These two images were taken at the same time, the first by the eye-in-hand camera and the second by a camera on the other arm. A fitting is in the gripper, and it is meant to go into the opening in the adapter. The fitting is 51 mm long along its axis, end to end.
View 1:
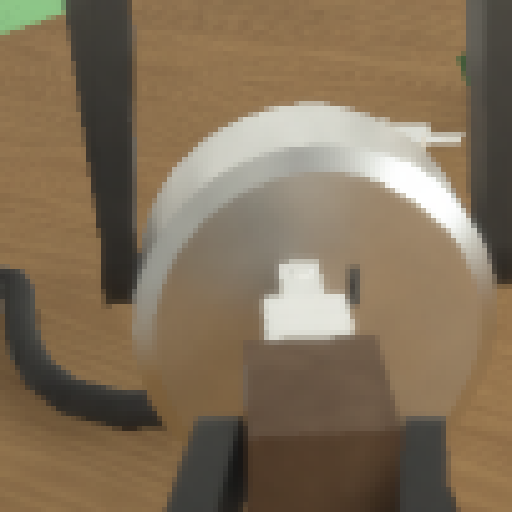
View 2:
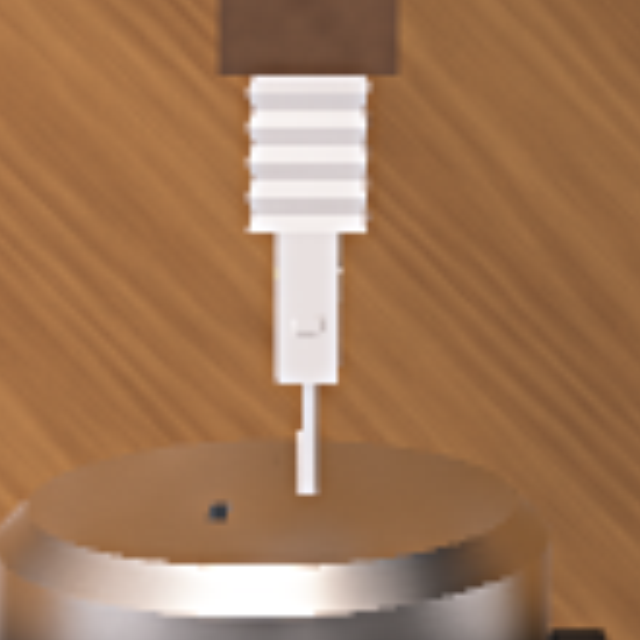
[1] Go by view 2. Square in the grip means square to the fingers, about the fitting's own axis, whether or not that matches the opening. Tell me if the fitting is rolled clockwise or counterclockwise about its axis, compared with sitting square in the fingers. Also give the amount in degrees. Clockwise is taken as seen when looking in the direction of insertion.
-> Hard to tell from this view: probably between 9.0° clockwise and 23.0° counterclockwise. A closer look or another angle would help.

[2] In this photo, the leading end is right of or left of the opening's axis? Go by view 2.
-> Right

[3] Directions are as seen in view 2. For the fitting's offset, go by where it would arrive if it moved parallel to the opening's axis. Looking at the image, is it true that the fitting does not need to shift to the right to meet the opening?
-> Yes

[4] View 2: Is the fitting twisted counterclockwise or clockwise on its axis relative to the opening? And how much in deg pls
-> Unclear from this view: somewhere between 20.0° clockwise and 12.0° counterclockwise. I'd look again from closer, or from another side.

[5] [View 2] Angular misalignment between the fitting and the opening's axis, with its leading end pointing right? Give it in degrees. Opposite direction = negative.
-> -0.5

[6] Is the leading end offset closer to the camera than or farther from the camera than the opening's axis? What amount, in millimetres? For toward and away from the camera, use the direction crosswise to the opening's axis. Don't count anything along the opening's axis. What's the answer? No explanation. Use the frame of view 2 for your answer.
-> 0.6 mm closer

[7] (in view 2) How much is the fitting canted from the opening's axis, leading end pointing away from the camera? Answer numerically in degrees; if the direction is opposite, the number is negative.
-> -0.1

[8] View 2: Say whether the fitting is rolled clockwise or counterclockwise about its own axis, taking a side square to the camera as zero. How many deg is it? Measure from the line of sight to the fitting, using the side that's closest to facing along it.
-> Can't tell exactly from this view: probably between 36.0° clockwise and 8.0° counterclockwise. A closer look or another angle would help.

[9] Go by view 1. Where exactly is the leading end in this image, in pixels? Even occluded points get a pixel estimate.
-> [294, 294]

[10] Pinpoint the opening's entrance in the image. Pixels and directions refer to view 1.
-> [352, 286]

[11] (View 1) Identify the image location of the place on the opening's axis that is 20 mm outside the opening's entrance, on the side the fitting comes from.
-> [371, 352]

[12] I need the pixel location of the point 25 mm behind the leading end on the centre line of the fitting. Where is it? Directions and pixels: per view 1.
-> [307, 382]

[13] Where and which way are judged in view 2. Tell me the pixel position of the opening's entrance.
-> [218, 512]

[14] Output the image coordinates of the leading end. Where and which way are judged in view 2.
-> [309, 487]

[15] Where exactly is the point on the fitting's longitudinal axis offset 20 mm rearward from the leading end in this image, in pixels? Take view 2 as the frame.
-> [311, 215]

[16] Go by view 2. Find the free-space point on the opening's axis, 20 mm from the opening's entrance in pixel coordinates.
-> [216, 242]

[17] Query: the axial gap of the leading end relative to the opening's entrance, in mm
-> 2.0

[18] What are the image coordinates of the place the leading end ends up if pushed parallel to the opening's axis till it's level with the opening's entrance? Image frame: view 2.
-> [309, 513]

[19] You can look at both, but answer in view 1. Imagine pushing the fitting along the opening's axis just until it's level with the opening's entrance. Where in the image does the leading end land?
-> [293, 288]

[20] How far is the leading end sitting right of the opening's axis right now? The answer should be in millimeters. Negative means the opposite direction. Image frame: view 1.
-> -6.5

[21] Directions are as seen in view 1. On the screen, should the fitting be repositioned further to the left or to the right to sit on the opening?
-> It should be repositioned further to the right.
